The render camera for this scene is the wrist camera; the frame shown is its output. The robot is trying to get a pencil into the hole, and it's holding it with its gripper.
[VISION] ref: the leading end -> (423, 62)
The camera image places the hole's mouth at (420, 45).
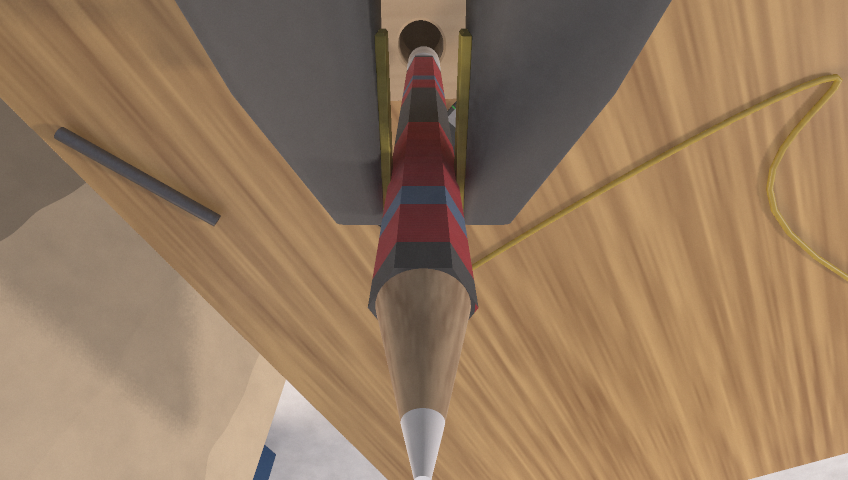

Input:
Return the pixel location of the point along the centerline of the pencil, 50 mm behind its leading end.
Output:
(423, 99)
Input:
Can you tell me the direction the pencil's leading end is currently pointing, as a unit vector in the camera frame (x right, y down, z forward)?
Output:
[0.00, -0.52, 0.86]
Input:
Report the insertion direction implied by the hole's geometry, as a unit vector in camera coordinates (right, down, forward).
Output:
[0.00, -0.52, 0.86]
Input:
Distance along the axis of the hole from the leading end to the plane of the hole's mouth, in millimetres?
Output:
Hard to tell when looking along the axis: about 0 to 16 mm. A side view would settle it.
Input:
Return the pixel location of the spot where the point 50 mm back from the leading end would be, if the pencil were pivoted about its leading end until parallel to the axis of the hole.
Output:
(423, 99)
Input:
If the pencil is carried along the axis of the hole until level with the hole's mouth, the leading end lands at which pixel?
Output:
(423, 59)
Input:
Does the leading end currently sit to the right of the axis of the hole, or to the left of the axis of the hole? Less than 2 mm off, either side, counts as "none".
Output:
none
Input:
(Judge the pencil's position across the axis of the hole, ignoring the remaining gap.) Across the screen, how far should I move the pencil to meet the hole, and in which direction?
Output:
1.0 mm to the left
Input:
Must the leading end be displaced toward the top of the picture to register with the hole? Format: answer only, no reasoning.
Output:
yes
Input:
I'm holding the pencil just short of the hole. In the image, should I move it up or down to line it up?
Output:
up
